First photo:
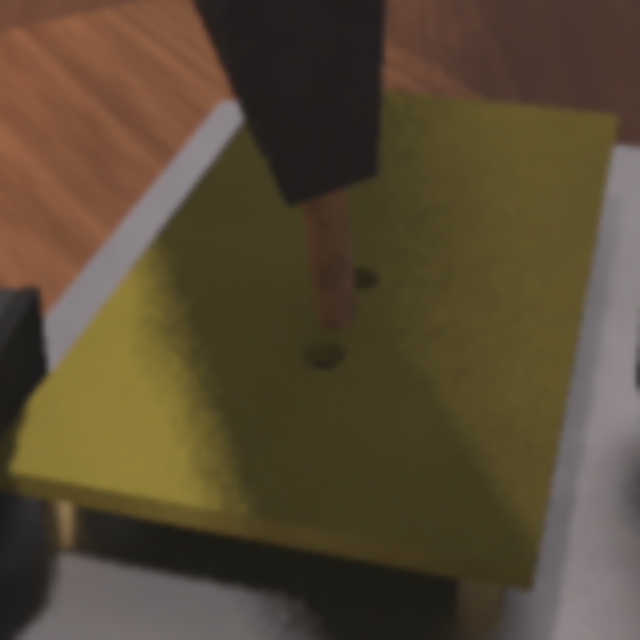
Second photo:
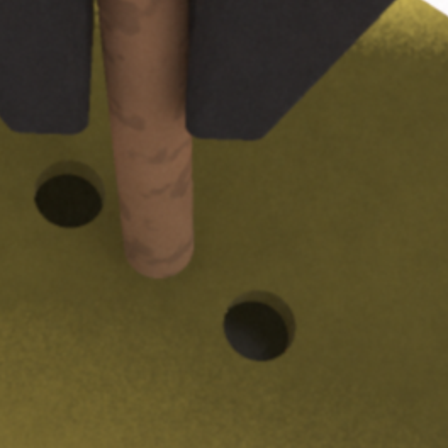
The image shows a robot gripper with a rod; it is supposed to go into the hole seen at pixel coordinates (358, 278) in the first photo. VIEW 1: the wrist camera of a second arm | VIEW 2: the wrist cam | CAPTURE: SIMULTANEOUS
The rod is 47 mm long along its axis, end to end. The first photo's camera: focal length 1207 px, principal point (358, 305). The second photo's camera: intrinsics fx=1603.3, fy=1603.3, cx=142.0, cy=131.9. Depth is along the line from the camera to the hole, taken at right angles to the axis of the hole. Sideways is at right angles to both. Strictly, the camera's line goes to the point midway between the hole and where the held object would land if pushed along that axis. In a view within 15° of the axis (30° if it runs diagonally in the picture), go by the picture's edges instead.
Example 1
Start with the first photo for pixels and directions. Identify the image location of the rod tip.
(336, 314)

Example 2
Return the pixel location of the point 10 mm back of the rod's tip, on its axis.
(330, 254)

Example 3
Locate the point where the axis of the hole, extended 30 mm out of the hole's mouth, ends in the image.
(359, 64)

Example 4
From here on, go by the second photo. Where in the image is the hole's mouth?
(259, 325)

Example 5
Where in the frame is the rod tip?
(158, 246)

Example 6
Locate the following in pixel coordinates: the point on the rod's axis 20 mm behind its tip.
(150, 116)

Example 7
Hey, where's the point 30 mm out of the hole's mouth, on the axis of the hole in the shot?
(345, 192)

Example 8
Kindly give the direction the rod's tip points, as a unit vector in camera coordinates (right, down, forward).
[0.03, 0.47, 0.88]

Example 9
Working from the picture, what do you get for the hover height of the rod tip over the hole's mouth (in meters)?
0.0006

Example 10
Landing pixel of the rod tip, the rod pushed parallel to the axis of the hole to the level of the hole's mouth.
(158, 248)

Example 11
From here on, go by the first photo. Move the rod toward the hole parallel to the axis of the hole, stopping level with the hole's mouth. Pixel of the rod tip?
(336, 318)

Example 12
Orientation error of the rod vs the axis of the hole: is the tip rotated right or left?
right

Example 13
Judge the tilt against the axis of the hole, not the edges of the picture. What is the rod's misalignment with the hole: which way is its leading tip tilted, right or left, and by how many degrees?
Right, 4 degrees

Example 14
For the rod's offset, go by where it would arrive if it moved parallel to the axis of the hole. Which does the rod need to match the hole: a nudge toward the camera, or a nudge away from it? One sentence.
It needs a nudge away from the camera.

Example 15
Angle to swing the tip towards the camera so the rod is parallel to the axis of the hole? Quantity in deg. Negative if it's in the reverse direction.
+9

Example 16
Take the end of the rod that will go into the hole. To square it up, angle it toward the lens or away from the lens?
Toward the lens

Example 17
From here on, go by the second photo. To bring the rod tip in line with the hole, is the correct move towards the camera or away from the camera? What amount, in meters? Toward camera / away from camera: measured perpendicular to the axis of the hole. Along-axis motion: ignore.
0.0019 m towards
